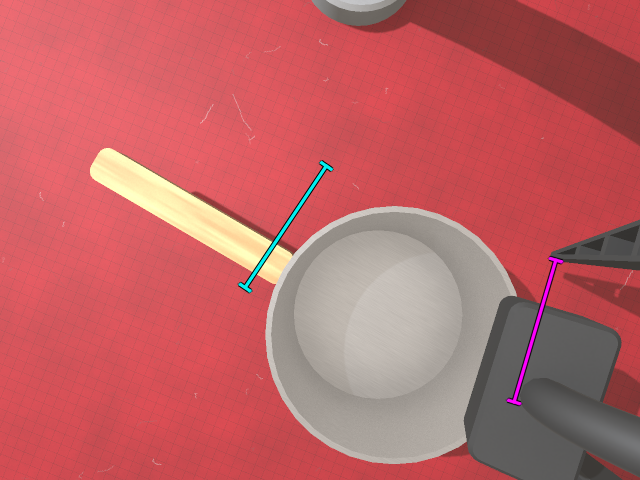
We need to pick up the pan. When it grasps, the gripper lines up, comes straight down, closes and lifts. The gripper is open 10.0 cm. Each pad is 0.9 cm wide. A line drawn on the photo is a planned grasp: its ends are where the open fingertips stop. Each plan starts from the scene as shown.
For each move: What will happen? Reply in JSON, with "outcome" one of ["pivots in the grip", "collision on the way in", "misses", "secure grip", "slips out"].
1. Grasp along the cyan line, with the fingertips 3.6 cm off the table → {"outcome": "pivots in the grip"}
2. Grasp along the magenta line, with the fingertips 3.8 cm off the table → {"outcome": "misses"}
